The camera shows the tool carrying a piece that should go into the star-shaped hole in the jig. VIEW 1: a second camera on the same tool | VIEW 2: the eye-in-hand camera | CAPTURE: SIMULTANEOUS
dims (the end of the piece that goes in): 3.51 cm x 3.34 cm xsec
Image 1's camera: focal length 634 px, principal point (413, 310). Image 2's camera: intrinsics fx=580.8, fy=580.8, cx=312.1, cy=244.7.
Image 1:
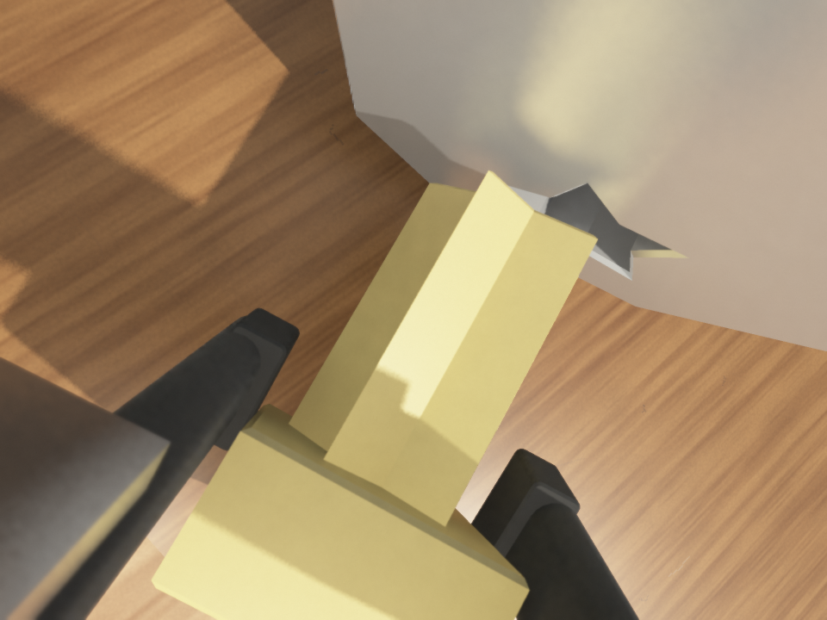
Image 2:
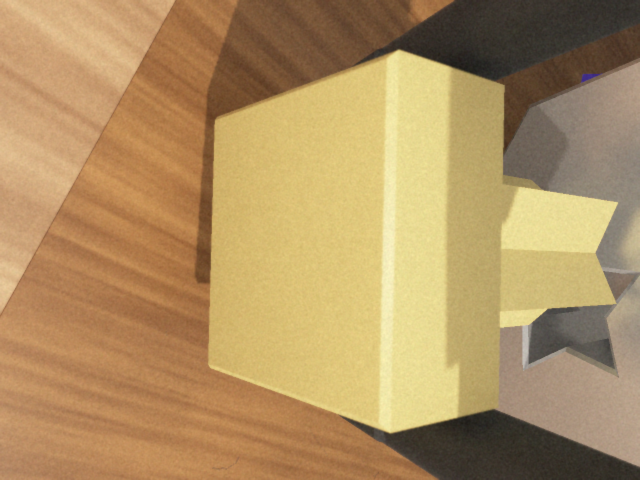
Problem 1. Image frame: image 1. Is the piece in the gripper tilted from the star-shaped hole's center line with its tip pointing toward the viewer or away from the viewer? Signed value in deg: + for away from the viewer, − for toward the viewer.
1
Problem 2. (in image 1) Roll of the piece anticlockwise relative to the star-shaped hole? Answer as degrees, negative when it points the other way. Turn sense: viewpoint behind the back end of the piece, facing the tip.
12
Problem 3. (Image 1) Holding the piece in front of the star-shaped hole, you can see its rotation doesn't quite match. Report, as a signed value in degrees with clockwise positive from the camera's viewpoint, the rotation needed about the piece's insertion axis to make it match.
+12 degrees
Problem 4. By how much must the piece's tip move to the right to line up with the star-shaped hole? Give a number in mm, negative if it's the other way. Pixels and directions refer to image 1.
11.9
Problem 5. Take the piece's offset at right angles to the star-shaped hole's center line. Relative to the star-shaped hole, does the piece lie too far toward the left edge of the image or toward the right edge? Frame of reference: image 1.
It lies too far toward the left edge.
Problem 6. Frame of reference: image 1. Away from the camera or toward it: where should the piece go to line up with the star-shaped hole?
Away from it
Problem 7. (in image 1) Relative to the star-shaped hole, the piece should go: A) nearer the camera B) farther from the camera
B
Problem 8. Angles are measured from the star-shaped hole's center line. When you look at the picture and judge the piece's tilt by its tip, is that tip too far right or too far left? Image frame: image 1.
The tip is too far right.
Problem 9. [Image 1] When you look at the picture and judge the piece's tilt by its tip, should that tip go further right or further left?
The tip should go further left.
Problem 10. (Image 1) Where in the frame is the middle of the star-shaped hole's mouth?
(581, 230)
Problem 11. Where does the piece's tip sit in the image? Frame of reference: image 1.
(516, 221)
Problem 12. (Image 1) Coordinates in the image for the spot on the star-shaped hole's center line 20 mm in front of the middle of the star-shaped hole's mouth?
(537, 320)
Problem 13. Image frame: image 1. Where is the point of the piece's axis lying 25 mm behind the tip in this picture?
(452, 335)
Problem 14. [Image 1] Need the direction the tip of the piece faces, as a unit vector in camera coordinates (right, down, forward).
[0.49, -0.86, 0.15]
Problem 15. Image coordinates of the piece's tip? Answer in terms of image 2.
(553, 252)
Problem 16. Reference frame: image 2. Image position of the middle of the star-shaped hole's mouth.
(560, 304)
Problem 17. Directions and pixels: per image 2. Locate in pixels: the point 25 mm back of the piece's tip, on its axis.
(488, 249)
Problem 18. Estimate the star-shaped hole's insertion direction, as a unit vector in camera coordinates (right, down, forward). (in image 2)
[0.80, 0.00, 0.60]
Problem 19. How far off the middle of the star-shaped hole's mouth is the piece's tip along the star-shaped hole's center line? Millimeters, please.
5.7 mm
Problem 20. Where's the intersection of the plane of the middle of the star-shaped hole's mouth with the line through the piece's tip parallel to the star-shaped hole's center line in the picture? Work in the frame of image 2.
(566, 252)
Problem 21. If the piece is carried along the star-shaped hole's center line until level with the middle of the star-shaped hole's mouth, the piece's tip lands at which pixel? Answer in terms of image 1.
(529, 195)
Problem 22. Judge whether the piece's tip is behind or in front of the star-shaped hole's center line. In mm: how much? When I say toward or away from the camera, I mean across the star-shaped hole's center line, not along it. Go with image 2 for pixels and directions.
2.9 mm in front
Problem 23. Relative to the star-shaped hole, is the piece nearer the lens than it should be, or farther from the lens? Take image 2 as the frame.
Nearer
